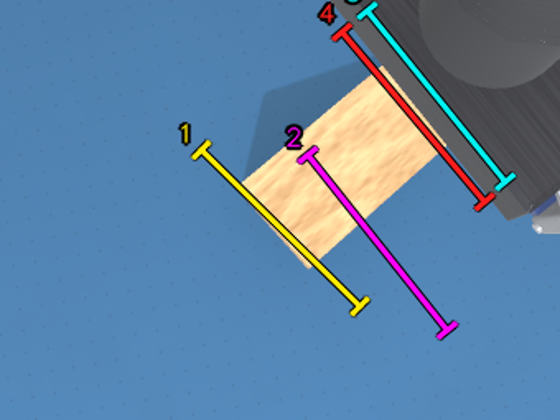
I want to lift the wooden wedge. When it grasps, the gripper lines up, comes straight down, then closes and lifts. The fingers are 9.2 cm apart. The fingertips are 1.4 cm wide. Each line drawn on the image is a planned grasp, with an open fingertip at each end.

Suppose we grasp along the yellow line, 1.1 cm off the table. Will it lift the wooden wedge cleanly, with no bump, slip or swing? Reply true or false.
true
